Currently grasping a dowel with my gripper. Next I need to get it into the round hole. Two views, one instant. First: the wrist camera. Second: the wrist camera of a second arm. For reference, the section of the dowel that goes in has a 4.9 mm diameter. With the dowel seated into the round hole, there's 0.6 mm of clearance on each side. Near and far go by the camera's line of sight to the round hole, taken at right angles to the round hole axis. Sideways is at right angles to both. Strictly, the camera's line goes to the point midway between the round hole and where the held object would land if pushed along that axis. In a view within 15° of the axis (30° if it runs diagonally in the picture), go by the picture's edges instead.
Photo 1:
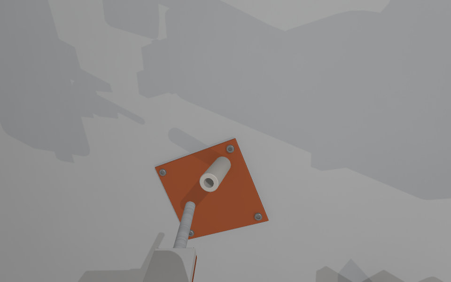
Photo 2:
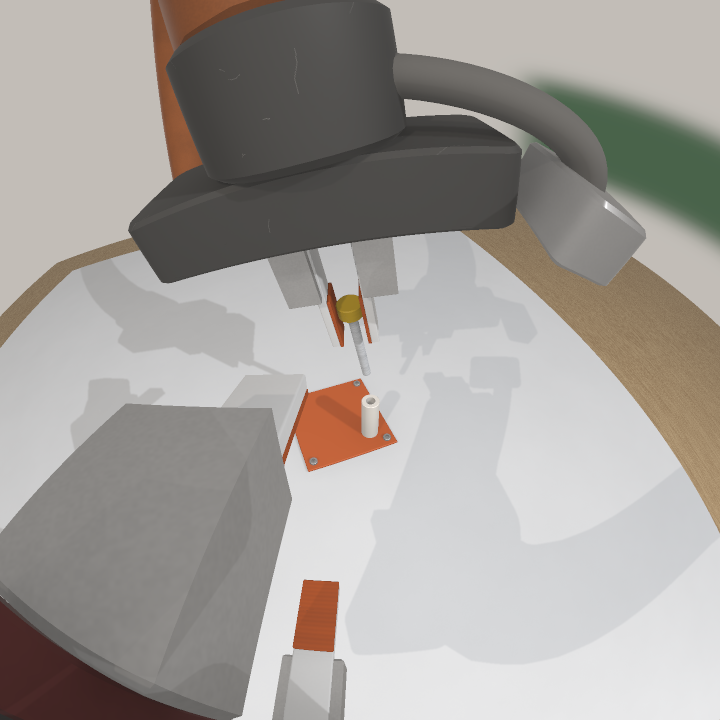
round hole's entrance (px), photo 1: (208, 182)
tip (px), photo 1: (190, 205)
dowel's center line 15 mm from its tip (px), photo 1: (184, 227)
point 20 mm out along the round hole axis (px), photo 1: (196, 199)
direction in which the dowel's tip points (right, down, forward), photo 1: [0.03, -0.39, 0.92]
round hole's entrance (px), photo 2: (370, 400)
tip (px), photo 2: (366, 372)
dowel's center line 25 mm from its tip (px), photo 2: (359, 345)
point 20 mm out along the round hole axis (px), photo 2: (371, 377)
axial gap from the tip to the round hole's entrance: 22.0 mm
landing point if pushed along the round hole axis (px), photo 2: (366, 397)
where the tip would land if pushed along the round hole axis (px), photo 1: (204, 186)
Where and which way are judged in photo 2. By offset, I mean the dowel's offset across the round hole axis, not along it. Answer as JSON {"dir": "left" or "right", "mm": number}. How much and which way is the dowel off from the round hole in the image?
{"dir": "left", "mm": 2.8}
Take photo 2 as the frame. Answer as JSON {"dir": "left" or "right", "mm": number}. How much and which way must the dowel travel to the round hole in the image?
{"dir": "right", "mm": 2.8}
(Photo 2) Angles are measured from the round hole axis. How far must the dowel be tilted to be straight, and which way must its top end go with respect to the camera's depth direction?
12 degrees, top end away from the camera
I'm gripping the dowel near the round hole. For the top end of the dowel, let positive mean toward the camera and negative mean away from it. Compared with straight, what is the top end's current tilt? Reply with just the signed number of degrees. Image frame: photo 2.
12
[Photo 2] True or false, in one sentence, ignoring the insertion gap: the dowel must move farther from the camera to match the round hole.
False, it must not move farther from the camera.
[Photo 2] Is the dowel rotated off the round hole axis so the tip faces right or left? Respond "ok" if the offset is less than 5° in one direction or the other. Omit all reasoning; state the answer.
right
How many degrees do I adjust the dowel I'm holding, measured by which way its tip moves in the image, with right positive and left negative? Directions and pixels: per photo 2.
-9°
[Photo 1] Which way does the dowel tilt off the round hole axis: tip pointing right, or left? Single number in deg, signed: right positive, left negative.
-15
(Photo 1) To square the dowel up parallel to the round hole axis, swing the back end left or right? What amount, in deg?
15° left
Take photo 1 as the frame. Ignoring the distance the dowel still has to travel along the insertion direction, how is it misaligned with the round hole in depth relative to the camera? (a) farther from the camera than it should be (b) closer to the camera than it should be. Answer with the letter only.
a
